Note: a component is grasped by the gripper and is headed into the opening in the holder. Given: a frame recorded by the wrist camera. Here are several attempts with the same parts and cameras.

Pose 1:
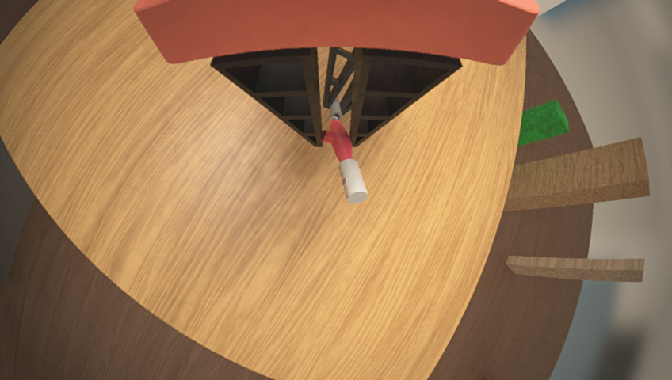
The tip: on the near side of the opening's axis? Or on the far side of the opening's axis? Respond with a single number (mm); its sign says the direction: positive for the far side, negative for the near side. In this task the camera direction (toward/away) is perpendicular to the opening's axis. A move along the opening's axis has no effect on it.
-2.2

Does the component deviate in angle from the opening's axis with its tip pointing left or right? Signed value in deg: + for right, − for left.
-5
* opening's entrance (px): (336, 116)
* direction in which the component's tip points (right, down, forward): [-0.18, -0.77, 0.61]

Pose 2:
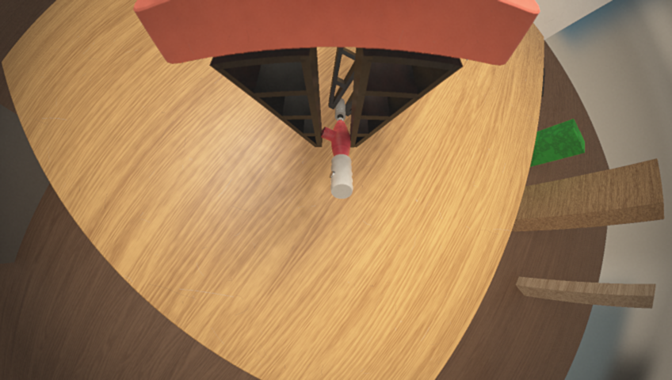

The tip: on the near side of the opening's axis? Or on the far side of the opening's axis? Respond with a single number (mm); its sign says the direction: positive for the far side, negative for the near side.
0.0

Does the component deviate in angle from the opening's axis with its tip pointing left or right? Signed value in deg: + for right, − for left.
0
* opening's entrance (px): (340, 116)
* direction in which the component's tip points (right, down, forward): [0.00, -0.72, 0.70]

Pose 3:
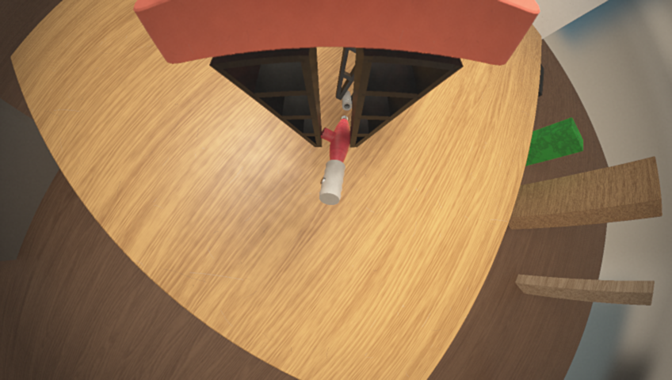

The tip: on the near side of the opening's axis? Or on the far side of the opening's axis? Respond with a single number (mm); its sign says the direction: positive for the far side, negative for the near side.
-4.7

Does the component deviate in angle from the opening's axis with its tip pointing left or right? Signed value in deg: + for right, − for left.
8
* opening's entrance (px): (347, 106)
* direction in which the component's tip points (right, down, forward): [0.14, -0.78, 0.60]

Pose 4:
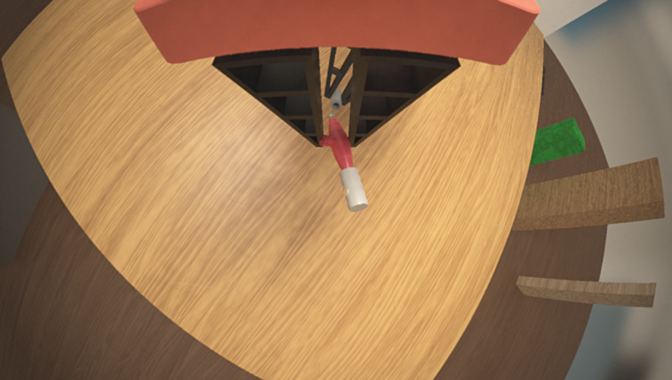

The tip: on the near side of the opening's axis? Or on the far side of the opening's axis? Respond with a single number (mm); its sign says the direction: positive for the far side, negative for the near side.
2.2

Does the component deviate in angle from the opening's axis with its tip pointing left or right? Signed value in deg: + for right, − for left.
-13
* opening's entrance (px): (336, 105)
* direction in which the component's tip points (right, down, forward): [-0.22, -0.87, 0.44]

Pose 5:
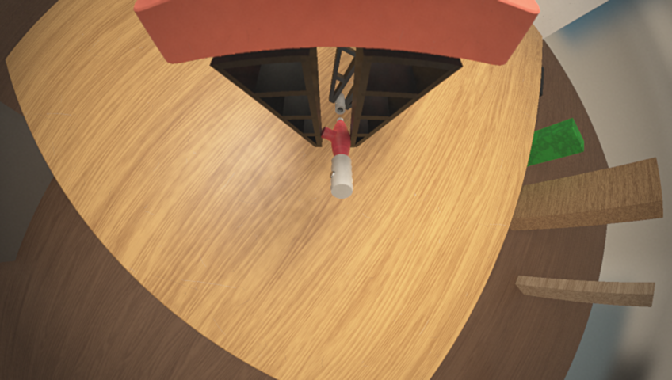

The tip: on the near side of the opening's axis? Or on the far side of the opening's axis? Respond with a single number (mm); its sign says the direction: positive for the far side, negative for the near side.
-0.1

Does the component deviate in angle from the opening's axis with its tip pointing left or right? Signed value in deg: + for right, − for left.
0
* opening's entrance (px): (340, 110)
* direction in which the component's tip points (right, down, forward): [0.00, -0.72, 0.70]

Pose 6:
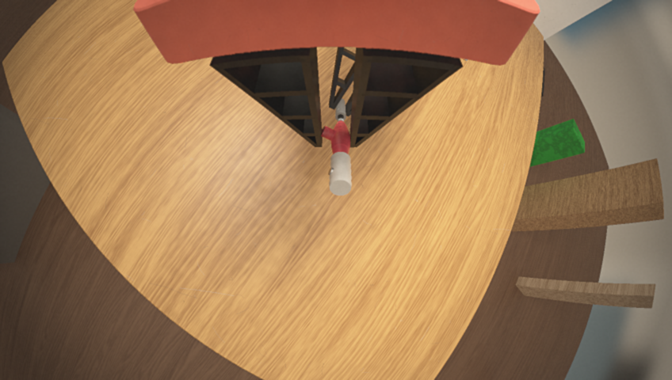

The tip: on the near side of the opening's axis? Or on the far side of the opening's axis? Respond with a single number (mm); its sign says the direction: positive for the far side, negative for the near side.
0.0

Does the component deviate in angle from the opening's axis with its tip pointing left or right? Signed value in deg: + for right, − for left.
1
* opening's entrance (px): (340, 116)
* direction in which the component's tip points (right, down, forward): [0.02, -0.68, 0.73]

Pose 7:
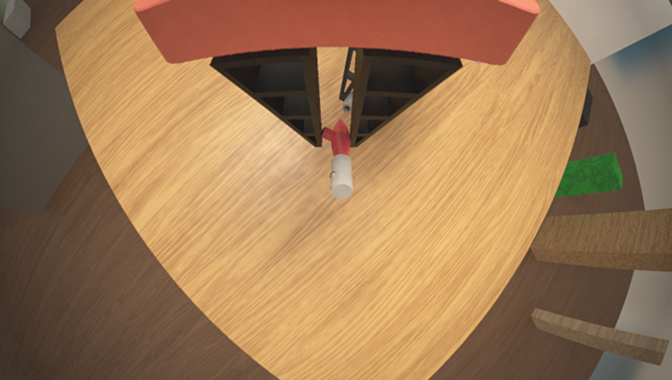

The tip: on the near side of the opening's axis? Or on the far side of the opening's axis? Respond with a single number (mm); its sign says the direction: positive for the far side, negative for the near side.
0.8

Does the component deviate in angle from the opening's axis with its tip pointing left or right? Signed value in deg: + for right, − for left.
-11
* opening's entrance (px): (346, 108)
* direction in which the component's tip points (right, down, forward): [0.00, -0.72, 0.70]

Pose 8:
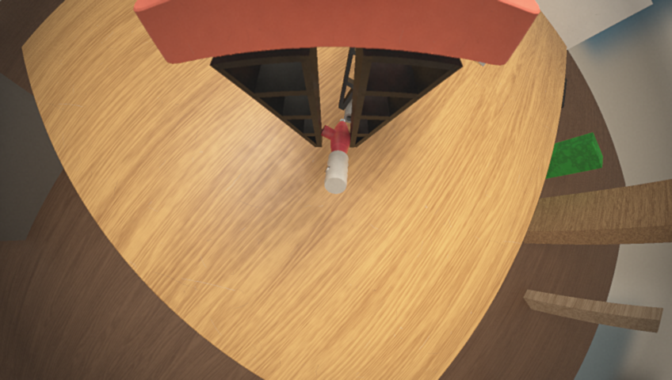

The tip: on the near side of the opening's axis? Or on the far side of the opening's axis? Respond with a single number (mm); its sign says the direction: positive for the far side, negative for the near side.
2.3

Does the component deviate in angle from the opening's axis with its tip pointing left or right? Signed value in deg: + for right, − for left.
-1
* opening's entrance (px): (349, 118)
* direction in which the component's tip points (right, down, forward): [0.07, -0.67, 0.74]
